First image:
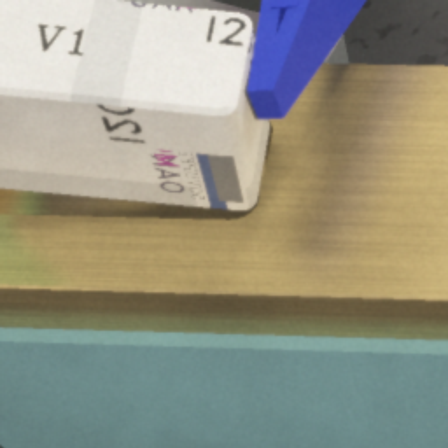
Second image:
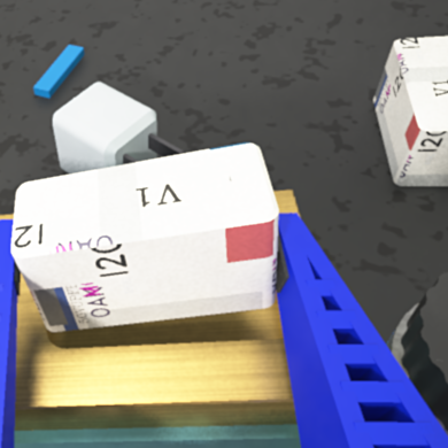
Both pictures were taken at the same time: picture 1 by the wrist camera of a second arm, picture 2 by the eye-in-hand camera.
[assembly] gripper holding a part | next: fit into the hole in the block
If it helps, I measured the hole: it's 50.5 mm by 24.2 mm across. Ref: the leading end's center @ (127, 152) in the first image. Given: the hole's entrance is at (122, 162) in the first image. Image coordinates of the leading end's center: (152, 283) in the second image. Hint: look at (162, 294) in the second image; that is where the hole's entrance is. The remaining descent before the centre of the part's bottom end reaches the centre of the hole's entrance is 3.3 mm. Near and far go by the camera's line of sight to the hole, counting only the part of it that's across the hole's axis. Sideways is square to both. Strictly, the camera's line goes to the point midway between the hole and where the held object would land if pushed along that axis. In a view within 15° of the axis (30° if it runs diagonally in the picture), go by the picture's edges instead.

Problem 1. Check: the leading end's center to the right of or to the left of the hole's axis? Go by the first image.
right

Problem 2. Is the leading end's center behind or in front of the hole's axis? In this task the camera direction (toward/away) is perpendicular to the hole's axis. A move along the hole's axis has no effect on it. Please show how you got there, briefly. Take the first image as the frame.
The first image: leading end at (127, 152), hole at (122, 162)
The second image: leading end at (152, 283), hole at (162, 294)
Let g be the gap along the axis, d the offset away from the first image's camera, and s the offset to the right in the first image
s ≈ 1.4 mm
In the first image it looks 1.1 mm out along the axis: 0.71 g + 0.7 d = 1.1
In the second image it looks 2.2 mm out along the axis: 0.54 g - 0.68 d - 0.5 s = 2.2
Solving: g = 3.2 mm, d = -1.7 mm
Answer: in front

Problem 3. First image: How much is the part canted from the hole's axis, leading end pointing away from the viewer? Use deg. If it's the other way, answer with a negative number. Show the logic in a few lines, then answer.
If it were straight, the part would be seen about 46° from end-on
It's seen about 39° from end-on
Its rear end leans 46 - 39 = 7° toward the viewer, so its leading end points away from the viewer
Answer: 7

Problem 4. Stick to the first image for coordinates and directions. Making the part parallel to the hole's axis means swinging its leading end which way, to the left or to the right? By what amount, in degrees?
right, 3 deg
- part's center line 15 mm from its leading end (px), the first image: (106, 95)
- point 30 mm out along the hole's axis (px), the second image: (163, 203)
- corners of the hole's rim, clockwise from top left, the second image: (48, 258), (273, 241), (298, 338), (46, 349)
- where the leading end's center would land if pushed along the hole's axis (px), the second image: (152, 292)
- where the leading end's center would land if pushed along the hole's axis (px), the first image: (133, 165)
